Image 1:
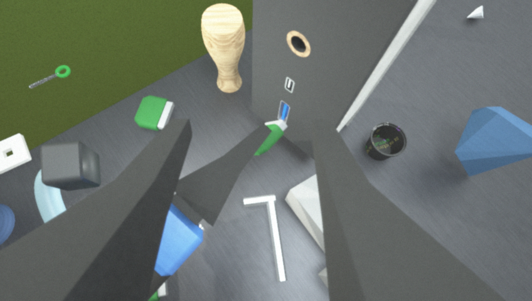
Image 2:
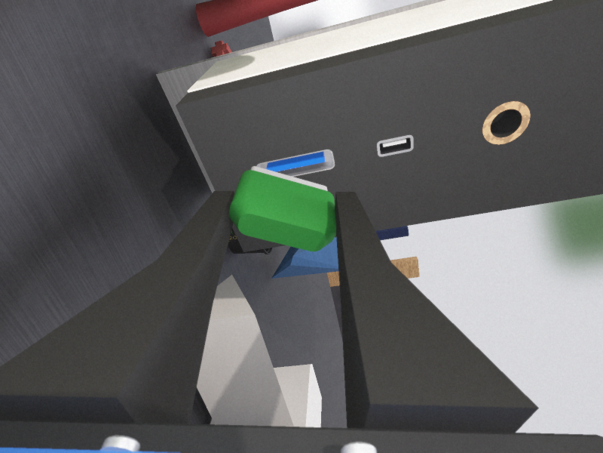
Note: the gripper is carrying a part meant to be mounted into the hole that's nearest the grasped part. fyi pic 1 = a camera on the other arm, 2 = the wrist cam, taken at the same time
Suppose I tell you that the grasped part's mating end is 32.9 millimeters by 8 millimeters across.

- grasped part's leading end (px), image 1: (276, 124)
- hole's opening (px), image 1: (283, 113)
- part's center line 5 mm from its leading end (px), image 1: (272, 128)
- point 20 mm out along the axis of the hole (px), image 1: (268, 128)
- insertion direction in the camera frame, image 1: [0.65, -0.70, 0.30]
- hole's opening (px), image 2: (295, 166)
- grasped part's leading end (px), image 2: (288, 183)
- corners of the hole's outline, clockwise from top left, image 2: (256, 165), (330, 149), (334, 167), (262, 181)
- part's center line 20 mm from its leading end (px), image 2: (285, 211)
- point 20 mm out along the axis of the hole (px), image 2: (293, 190)
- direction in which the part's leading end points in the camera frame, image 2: [0.03, -0.61, 0.80]
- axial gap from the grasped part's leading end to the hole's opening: 11 mm
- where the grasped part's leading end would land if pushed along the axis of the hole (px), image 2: (289, 170)
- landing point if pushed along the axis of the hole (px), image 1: (284, 115)
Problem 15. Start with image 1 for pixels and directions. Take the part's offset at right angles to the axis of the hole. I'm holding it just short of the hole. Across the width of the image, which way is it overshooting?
To the right.
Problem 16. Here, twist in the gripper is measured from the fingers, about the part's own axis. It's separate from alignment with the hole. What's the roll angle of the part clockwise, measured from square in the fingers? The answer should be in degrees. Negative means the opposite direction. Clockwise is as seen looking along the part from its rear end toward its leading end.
18
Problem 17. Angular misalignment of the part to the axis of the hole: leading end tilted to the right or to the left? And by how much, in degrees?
1° right
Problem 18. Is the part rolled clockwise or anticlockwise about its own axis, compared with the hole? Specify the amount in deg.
30° clockwise
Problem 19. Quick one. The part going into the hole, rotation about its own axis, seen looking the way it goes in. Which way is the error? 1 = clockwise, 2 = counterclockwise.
1
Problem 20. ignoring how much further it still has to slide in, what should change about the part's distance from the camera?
make it closer
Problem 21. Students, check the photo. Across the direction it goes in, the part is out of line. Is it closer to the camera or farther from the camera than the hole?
Farther
